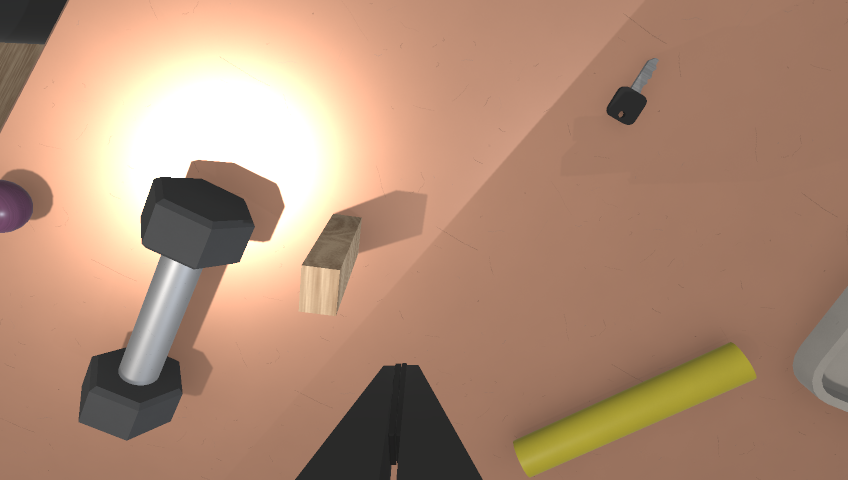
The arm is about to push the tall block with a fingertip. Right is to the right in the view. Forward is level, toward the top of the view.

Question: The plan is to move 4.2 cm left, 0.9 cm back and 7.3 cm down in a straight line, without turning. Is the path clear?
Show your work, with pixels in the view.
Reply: Path of the gripper's tip: (401, 376) to (318, 297)
Height above the table: 16.8 cm to 9.4 cm
Nothing is in the way.
Answer: Yes
